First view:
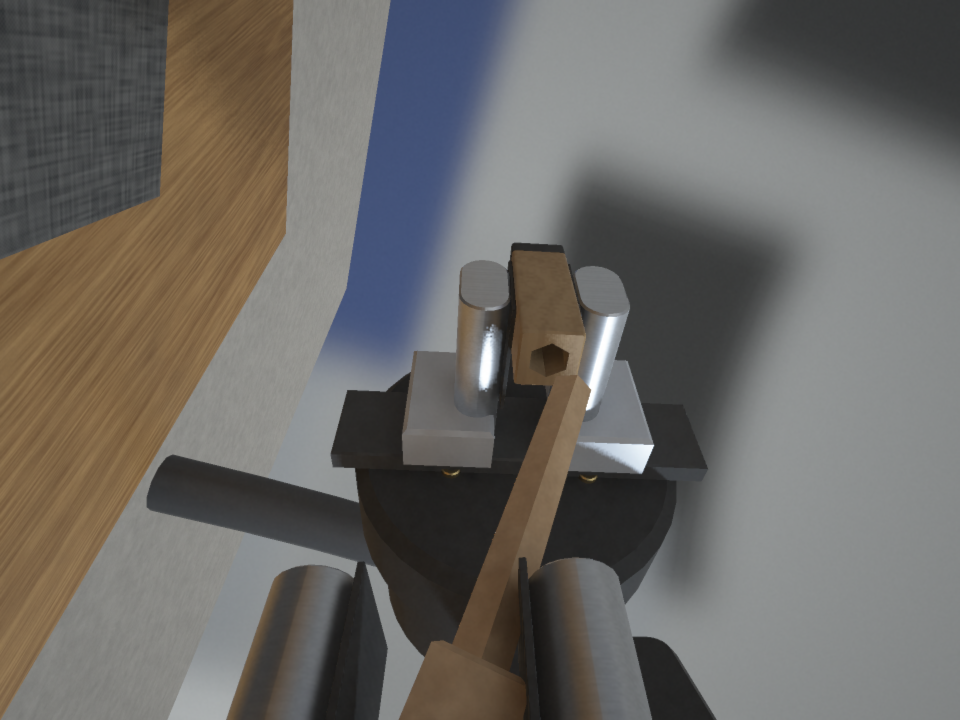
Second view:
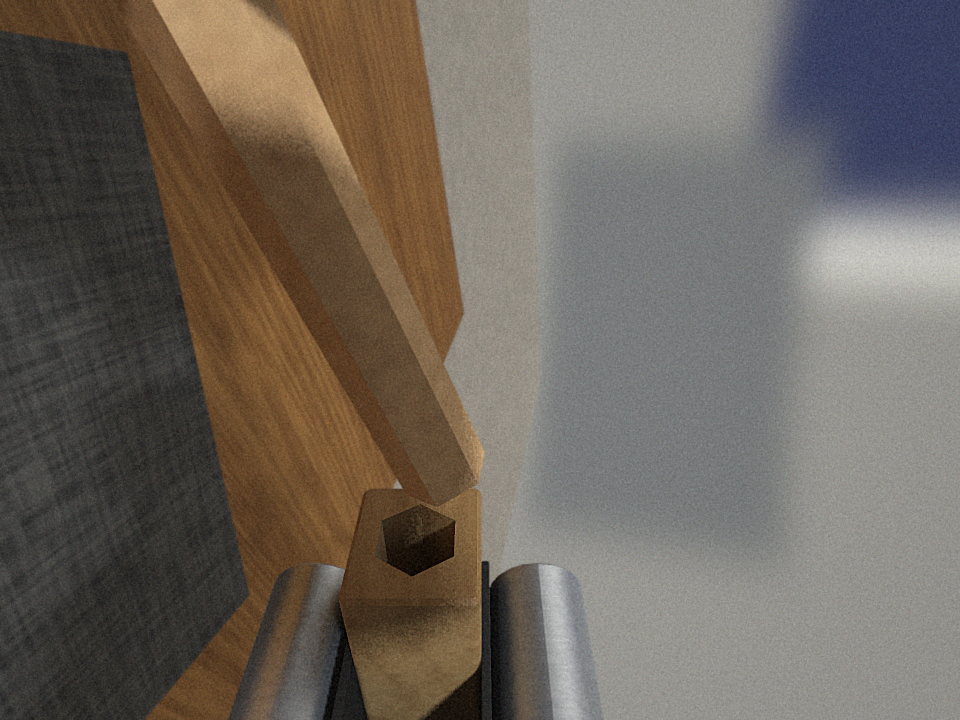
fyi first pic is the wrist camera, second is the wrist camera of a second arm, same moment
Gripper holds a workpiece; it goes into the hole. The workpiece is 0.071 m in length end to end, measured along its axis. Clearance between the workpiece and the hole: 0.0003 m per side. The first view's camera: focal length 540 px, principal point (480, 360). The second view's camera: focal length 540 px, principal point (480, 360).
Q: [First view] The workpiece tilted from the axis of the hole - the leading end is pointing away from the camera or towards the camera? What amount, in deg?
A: 8 degrees away
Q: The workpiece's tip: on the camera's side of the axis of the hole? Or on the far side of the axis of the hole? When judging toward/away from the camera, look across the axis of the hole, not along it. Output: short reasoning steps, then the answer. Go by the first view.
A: The first view: leading end at (570, 390), hole at (549, 360)
The second view: leading end at (445, 473), hole at (416, 537)
Let g be the gap along the axis, d the offset away from the first view's camera, and s the offset to the right in the first view
s ≈ 2.8 mm
In the first view it looks 5.6 mm out along the axis: 0.64 g + 0.77 d - 0.02 s = 5.6
In the second view it looks 4.7 mm out along the axis: 0.63 g - 0.77 d + 0.09 s = 4.7
Solving: g = 8.0 mm, d = 0.7 mm
Answer: Far side
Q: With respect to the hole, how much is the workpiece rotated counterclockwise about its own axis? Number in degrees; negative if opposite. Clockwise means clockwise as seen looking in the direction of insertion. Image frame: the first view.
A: -8
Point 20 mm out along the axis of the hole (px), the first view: (562, 442)
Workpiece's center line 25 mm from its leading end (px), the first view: (533, 500)
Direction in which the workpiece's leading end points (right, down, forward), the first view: [0.33, -0.56, 0.76]
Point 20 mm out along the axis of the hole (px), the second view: (398, 350)
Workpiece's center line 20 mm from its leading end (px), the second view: (331, 255)
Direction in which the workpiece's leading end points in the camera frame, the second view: [0.34, 0.80, 0.49]
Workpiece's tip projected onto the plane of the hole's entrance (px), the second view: (448, 536)
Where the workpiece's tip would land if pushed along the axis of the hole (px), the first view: (565, 360)
